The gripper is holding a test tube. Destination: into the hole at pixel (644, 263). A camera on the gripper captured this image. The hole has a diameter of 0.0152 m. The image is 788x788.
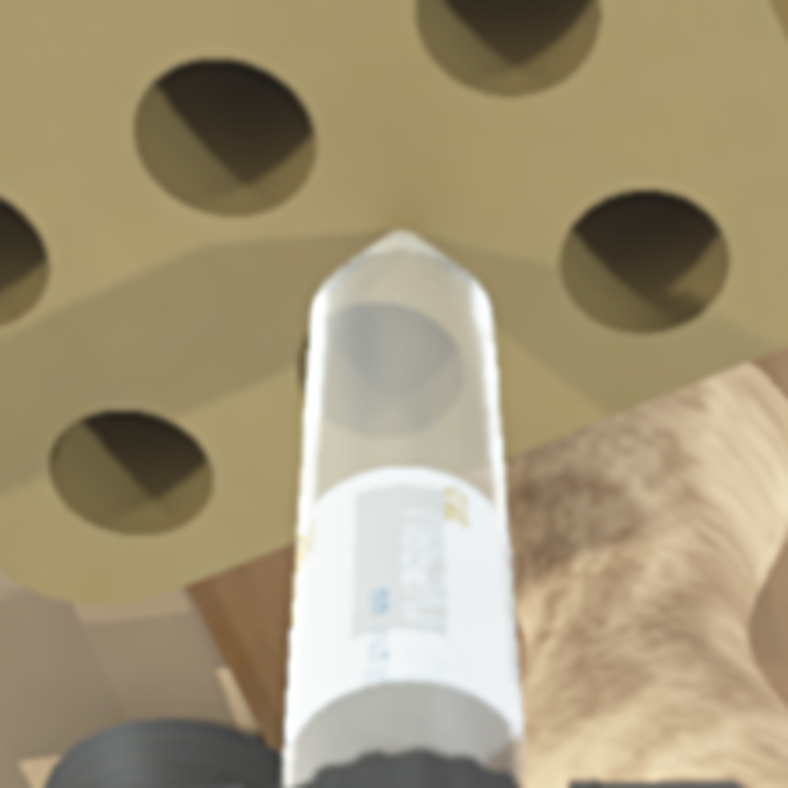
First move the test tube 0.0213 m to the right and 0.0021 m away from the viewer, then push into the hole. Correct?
No. Swing the test tube's tail end 3° to the left and 3° away from the viewer, pivoting on its tip. Then make that move, and push it straight in.
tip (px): [401, 250]
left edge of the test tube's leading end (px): [380, 250]
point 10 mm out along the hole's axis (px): [649, 326]
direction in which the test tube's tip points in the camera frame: [-0.12, -0.58, 0.81]
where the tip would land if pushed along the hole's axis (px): [402, 239]
